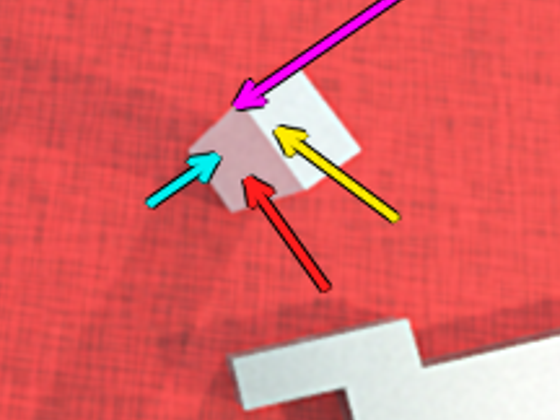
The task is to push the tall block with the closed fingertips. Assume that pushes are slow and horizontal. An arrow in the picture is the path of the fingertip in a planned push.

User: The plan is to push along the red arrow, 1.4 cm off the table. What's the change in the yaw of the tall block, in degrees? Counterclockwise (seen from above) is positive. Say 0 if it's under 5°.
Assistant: 0
